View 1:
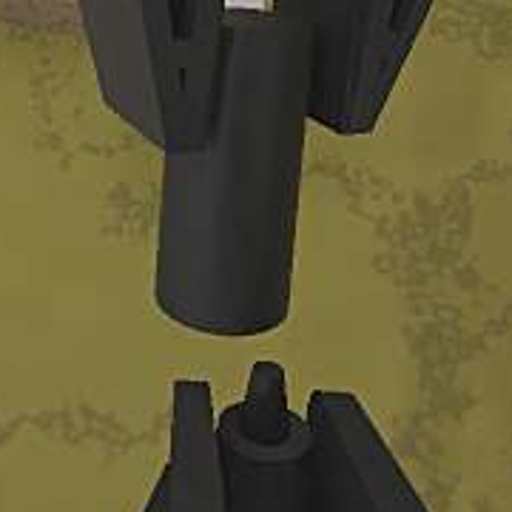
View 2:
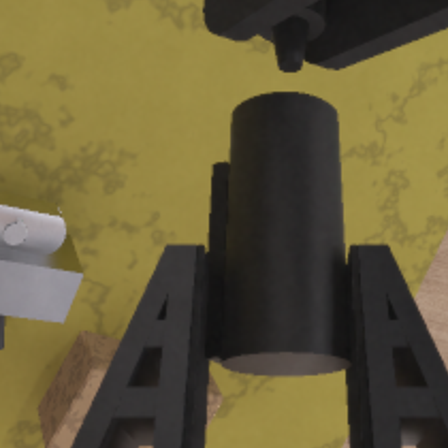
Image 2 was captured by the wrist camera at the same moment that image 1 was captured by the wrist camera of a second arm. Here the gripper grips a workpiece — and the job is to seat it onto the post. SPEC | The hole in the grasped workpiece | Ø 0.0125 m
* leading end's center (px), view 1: (220, 300)
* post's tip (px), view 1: (268, 369)
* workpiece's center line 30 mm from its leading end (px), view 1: (241, 55)
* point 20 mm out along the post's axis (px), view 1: (279, 188)
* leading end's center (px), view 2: (284, 117)
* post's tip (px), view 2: (290, 66)
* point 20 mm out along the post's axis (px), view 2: (291, 205)
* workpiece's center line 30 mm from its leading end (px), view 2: (285, 327)
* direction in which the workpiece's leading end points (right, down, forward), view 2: [0.00, -0.83, 0.56]
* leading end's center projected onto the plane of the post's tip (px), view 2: (284, 101)
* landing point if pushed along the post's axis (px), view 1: (219, 321)
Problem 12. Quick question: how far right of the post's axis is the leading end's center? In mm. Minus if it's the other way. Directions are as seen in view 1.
-5.8
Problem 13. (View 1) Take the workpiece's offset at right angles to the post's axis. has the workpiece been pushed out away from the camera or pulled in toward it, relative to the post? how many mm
pushed out away from the camera, 9.0 mm
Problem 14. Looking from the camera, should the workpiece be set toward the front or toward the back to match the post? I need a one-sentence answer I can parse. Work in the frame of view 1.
It should be set toward the front.
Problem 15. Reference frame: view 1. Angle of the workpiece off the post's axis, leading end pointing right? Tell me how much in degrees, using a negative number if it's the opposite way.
-1
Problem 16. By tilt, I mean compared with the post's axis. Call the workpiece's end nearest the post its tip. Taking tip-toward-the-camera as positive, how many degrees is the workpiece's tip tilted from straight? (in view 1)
-2 degrees
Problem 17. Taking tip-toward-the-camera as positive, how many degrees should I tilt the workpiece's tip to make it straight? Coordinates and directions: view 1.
2 degrees
